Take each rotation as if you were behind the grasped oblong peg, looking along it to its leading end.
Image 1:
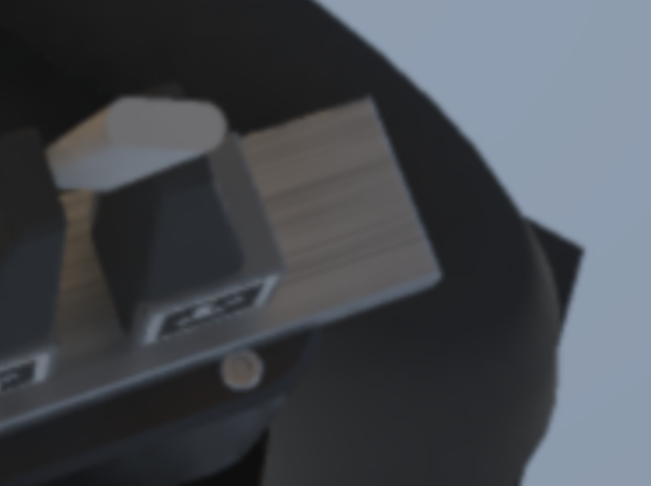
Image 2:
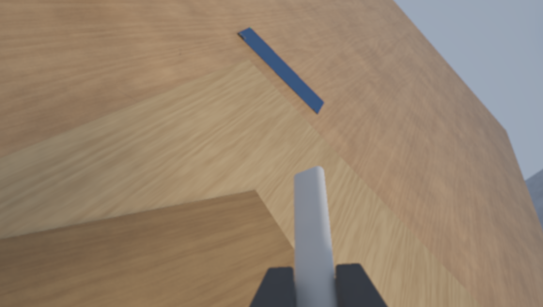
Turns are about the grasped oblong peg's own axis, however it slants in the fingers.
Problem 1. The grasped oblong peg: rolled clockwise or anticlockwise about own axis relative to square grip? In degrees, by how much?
21° anticlockwise

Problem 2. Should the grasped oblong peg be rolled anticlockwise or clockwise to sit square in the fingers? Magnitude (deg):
21° clockwise
